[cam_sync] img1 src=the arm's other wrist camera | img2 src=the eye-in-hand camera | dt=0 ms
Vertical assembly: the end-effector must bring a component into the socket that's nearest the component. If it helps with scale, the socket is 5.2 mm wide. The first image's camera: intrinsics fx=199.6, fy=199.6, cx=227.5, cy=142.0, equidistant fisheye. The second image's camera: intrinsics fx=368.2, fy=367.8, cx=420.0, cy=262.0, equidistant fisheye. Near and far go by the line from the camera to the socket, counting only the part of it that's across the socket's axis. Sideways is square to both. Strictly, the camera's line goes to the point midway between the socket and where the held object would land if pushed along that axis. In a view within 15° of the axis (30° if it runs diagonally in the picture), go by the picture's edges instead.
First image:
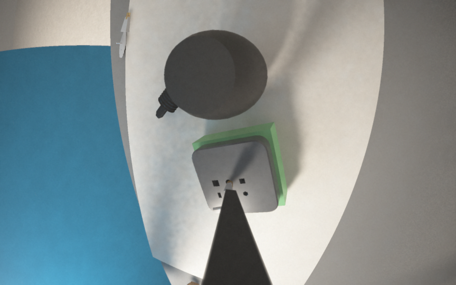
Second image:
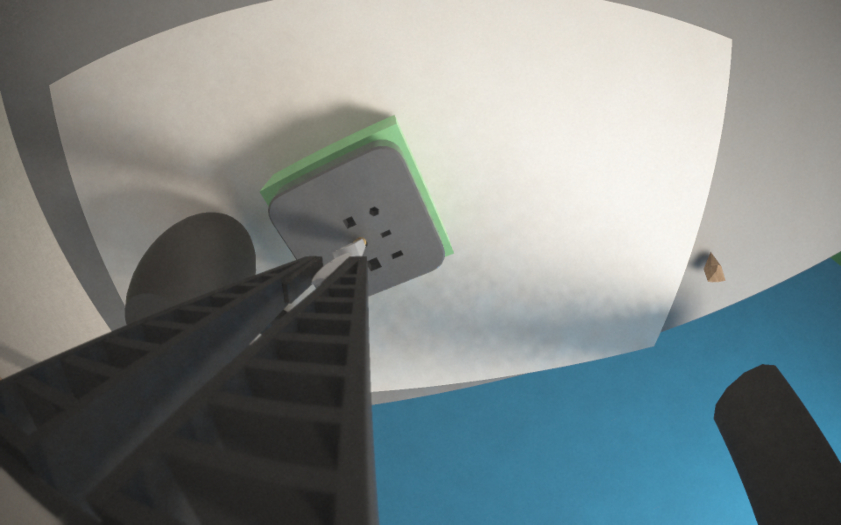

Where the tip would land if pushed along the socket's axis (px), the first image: [230, 182]
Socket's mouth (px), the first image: [228, 182]
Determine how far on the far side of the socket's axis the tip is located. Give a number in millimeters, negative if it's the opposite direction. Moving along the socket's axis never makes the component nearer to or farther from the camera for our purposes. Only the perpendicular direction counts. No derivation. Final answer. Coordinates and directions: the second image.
-1.4
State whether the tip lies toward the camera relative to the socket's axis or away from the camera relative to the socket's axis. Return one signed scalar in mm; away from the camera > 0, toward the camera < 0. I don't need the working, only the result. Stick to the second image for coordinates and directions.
-1.4
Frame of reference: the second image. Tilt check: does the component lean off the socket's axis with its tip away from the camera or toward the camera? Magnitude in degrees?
Away, 15°
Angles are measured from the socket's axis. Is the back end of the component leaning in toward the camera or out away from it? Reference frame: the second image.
toward
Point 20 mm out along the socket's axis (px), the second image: [360, 268]
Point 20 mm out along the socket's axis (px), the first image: [219, 195]
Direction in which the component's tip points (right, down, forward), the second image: [0.08, -0.26, 0.96]
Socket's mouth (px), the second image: [361, 244]
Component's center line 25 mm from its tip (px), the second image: [345, 255]
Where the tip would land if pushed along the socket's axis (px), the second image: [361, 241]
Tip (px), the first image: [229, 183]
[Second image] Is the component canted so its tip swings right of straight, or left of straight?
Right
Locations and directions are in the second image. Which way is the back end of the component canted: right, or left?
It's canted left.
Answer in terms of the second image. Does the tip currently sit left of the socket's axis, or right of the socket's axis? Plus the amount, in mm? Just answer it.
Left, 0.4 mm
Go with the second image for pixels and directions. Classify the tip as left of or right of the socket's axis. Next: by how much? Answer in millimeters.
Left, 0.4 mm
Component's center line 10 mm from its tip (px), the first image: [229, 188]
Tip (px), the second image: [361, 242]
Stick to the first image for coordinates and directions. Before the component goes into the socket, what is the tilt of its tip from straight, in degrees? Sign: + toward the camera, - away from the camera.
-16°
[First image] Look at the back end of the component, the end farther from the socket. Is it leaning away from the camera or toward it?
Toward it
